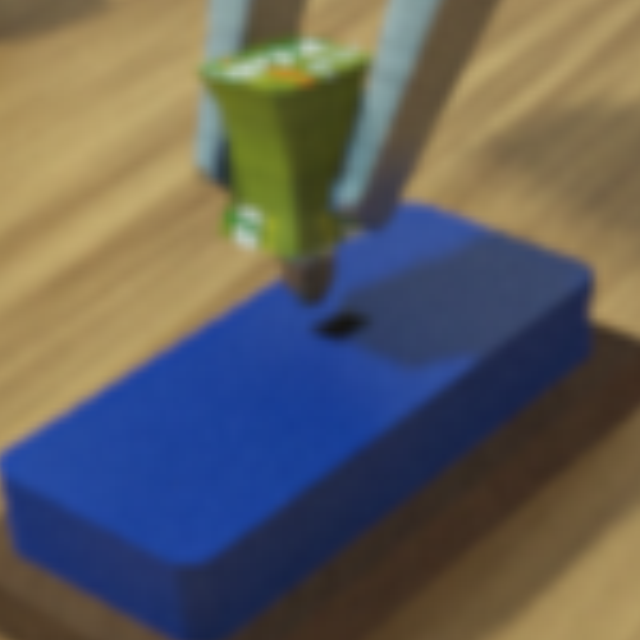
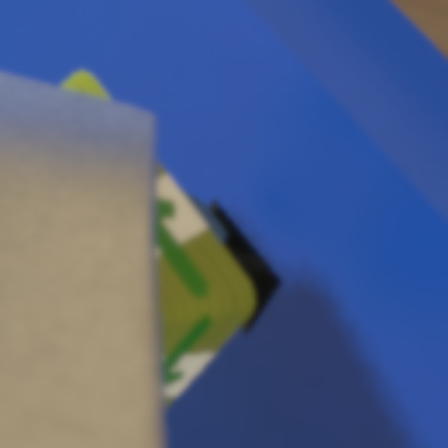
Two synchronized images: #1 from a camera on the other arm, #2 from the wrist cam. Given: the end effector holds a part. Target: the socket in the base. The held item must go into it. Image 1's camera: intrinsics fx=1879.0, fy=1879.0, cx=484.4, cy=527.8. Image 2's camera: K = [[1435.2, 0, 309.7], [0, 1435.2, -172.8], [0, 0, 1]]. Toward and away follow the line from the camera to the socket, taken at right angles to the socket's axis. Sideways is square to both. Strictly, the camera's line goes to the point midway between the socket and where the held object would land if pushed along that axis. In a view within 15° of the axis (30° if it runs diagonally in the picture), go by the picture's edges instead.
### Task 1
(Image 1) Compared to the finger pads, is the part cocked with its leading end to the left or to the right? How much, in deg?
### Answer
Right, 7°
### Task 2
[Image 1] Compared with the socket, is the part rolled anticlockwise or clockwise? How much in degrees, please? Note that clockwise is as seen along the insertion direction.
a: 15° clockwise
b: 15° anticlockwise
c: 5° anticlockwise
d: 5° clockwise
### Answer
d
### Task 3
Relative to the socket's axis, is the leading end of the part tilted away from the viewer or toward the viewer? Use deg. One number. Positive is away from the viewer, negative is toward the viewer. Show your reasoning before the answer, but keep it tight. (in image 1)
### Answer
Leading end at x=313, y=303
30 mm back along its center line: x=287, y=89
If it were straight, that would be at x=294, y=100
The difference has a component of 13.1 px away from the viewer
At about 3.45 px/mm, that's 13.1 / 3.45 = 3.8 mm
Its back end leans asin(3.8 / 30) = 7° that way, so its leading end points toward the viewer
Answer: -7
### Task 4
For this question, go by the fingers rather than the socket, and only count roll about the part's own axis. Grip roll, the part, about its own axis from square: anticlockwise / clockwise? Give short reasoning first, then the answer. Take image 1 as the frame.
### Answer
Across its leading end, its midline runs from x=306, y=307 to x=320, y=300
Square in the fingers, that would run from x=308, y=307 to x=317, y=299
So it's rolled about 19° clockwise
Answer: Clockwise
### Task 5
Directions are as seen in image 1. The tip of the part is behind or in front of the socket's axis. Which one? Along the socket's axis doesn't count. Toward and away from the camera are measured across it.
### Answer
Behind
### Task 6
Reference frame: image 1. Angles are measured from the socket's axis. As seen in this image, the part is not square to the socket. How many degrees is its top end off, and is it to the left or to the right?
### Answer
2 degrees, to the left
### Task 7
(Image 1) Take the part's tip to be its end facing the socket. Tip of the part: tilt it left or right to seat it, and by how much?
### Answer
Left by 2°
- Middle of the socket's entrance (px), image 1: x=341, y=325
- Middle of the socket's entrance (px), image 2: x=230, y=266
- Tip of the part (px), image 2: x=206, y=225
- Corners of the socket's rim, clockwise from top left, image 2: x=215, y=205, x=277, y=281, x=246, y=328, x=186, y=252
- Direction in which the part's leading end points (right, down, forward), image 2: [0.53, 0.00, 0.85]
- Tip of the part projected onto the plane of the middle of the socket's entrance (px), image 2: x=237, y=213
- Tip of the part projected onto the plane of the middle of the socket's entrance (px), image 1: x=314, y=322
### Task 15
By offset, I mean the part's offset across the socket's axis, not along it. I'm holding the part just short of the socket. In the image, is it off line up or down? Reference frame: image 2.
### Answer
up
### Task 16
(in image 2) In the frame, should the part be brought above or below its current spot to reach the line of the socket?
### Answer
Below
